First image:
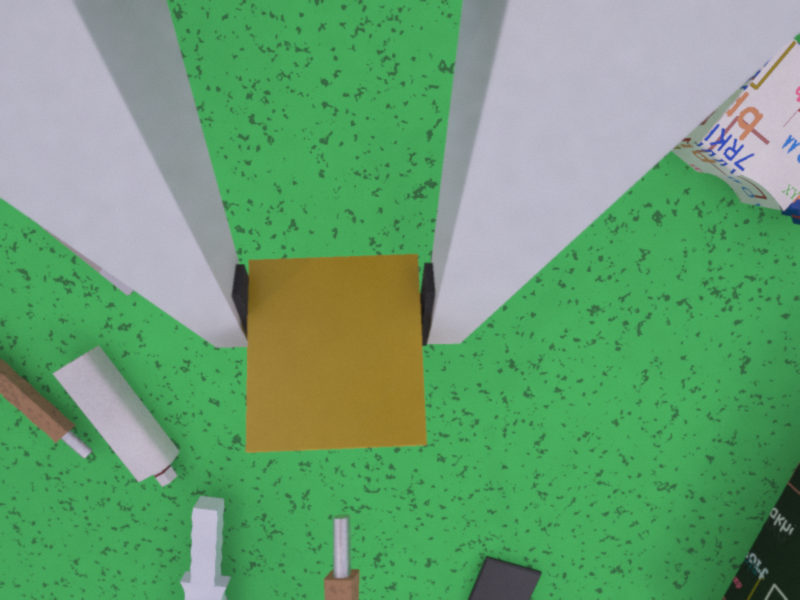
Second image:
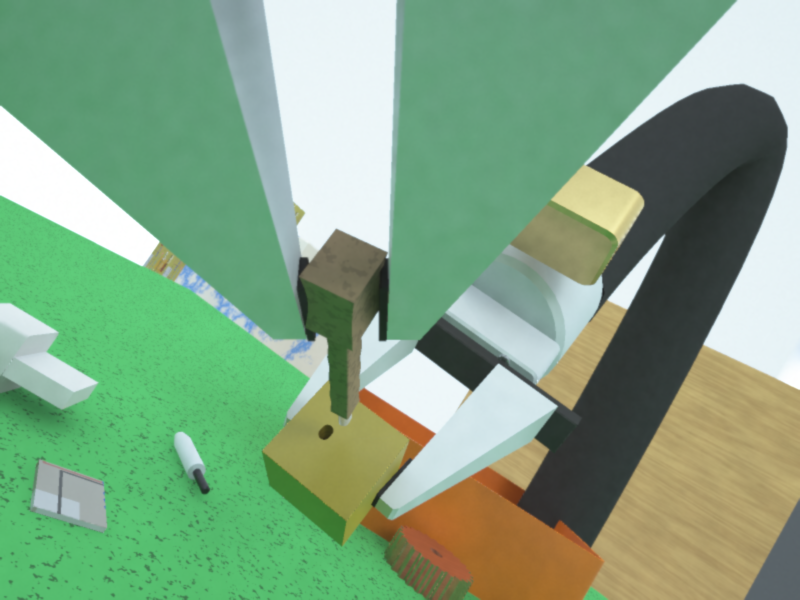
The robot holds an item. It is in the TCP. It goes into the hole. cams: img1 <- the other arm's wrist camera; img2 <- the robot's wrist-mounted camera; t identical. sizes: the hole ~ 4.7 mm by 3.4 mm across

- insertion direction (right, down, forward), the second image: [-0.12, 0.56, 0.82]
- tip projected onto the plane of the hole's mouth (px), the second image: (343, 436)

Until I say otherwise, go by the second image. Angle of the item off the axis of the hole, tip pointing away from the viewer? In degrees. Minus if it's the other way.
2

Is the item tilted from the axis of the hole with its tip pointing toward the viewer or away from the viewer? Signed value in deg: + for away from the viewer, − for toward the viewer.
2
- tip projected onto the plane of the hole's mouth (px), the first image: (340, 445)
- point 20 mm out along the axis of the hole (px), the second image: (327, 402)

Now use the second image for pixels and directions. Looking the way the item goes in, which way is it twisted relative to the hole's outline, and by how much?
Counterclockwise, 9°
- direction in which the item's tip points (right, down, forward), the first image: [-0.02, -0.99, 0.16]
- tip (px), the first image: (341, 516)

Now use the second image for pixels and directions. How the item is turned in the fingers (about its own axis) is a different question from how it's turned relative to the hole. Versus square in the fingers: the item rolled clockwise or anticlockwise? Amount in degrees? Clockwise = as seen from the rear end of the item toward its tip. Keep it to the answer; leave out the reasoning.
28° clockwise
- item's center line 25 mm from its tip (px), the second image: (344, 378)
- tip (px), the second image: (345, 419)
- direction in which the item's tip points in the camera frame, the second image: [-0.08, 0.54, 0.84]
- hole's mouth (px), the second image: (325, 432)
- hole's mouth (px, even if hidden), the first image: (317, 446)
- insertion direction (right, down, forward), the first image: [-0.04, -0.98, 0.20]

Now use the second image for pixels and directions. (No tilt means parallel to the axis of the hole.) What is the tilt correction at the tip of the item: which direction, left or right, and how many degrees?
Left, 2°
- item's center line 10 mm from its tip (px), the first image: (342, 576)
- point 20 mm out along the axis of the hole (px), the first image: (318, 562)

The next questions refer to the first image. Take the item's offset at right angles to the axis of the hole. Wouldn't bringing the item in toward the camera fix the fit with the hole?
No

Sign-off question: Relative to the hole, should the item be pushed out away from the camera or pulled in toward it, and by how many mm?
Out away from the camera, 3 mm
